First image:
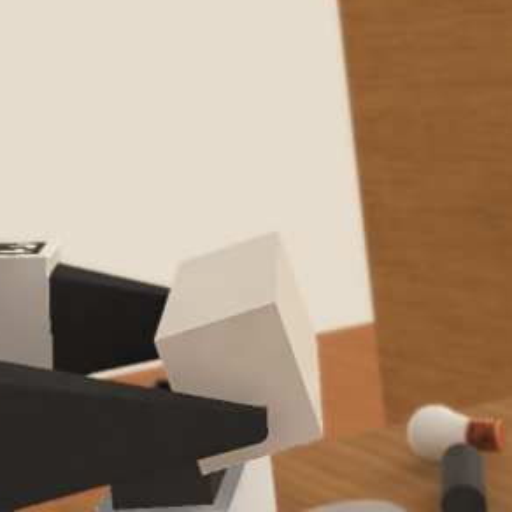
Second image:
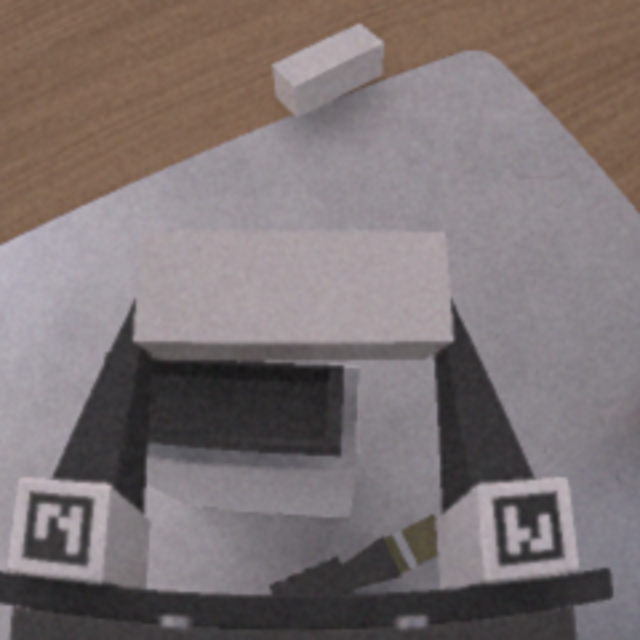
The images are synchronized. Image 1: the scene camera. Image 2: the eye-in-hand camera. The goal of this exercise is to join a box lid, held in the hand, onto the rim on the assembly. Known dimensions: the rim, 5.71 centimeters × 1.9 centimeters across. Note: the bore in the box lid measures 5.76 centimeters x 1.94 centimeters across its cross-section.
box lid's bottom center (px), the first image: [265, 401]
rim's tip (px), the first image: [179, 409]
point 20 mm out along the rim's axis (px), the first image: [167, 312]
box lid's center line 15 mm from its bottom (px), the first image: [239, 328]
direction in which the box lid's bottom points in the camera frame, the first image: [0.34, 0.94, 0.06]
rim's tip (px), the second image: [215, 398]
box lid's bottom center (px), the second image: [293, 313]
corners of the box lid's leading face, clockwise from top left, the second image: [165, 267], [420, 267], [425, 359], [161, 359]
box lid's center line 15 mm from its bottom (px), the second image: [293, 297]
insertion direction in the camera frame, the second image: [0.07, 0.49, 0.87]
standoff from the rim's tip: 0.0045 m
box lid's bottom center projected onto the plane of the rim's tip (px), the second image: [294, 321]
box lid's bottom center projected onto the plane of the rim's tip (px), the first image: [268, 424]
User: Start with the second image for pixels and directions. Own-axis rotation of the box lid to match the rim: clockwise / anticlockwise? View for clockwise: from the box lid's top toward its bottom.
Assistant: clockwise
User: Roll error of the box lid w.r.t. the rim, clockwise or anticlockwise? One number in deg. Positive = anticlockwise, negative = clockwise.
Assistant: +4
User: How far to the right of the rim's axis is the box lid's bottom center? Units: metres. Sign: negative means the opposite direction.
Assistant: +0.0231
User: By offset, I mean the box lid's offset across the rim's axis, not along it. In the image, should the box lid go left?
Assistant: Yes
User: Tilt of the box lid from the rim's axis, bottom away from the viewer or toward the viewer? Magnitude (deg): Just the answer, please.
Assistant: 13° away
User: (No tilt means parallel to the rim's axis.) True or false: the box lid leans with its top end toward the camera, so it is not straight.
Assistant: True
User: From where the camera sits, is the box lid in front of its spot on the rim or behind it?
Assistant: behind
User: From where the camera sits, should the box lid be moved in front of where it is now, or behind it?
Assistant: in front
